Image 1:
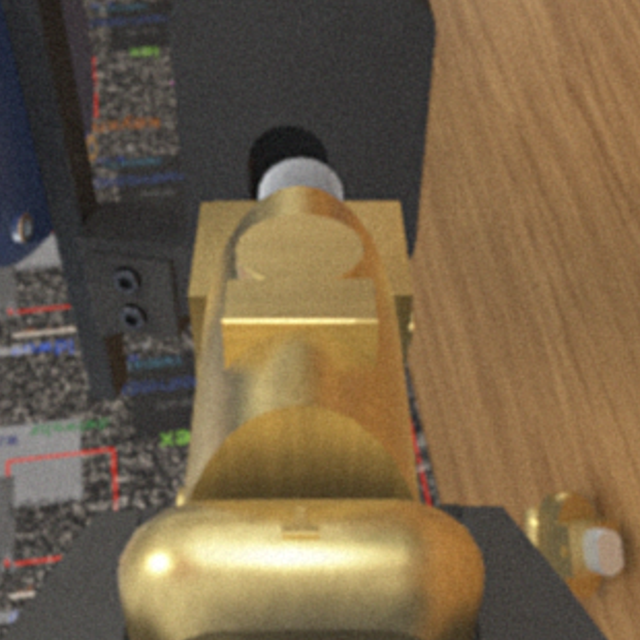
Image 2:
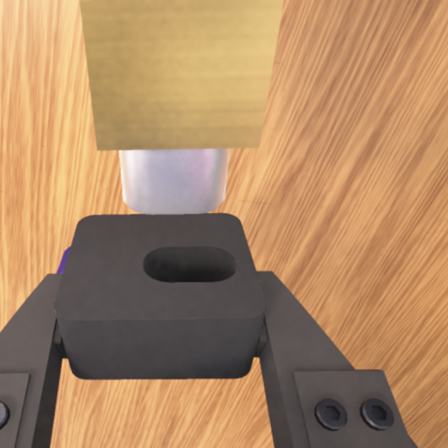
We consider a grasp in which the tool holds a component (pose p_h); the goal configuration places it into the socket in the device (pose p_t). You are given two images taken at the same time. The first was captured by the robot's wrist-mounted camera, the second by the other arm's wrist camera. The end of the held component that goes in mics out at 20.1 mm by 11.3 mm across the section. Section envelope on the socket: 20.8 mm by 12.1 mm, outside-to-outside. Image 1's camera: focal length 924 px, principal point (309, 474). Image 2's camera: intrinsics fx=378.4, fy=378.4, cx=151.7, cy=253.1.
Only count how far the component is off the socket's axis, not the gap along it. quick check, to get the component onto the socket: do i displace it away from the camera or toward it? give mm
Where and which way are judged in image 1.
away from the camera, 3.7 mm
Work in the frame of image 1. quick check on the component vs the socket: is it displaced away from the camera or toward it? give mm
toward the camera, 3.7 mm
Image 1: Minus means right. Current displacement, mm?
-1.8 mm
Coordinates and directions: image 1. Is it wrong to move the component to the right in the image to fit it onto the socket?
Yes
